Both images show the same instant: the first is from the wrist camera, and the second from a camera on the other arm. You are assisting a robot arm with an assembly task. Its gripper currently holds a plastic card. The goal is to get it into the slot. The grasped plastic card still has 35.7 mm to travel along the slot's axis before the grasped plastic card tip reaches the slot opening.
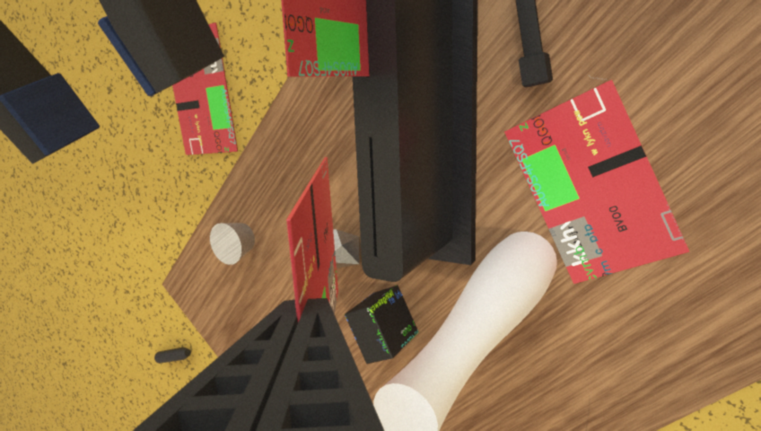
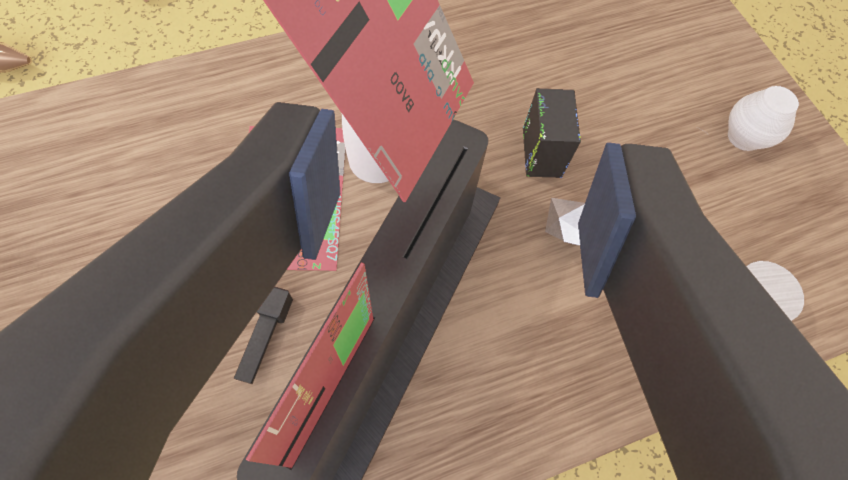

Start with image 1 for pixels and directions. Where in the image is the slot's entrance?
(372, 199)
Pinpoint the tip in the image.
(331, 226)
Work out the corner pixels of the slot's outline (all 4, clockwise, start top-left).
(368, 140), (371, 140), (376, 255), (373, 254)
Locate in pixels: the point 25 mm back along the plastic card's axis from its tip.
(326, 247)
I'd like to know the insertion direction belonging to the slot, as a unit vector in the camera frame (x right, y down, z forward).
[0.49, -0.24, 0.84]
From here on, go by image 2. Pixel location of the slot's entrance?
(436, 200)
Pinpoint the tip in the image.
(441, 139)
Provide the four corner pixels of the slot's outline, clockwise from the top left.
(463, 149), (466, 150), (408, 256), (404, 254)
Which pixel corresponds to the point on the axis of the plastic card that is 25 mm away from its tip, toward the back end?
(408, 80)
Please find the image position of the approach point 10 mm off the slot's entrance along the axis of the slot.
(438, 187)
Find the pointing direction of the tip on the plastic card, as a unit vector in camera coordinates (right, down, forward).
[0.41, 0.58, 0.71]
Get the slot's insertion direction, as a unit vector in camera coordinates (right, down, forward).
[-0.04, 0.41, 0.91]
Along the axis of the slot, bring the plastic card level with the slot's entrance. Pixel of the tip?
(434, 192)
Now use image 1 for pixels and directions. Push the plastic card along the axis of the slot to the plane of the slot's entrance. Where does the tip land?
(377, 205)
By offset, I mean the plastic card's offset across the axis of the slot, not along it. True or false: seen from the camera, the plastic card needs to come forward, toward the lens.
False
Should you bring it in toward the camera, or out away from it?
Out away from it
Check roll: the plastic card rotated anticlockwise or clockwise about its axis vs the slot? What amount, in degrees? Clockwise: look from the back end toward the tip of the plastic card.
Anticlockwise, 1°
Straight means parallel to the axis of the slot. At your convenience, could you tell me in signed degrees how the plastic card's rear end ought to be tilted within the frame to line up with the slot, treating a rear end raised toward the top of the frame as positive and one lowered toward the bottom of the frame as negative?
+13°
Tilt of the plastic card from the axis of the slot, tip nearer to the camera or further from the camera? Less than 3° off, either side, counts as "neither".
Further
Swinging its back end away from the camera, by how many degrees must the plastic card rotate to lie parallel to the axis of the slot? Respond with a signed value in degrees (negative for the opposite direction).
28
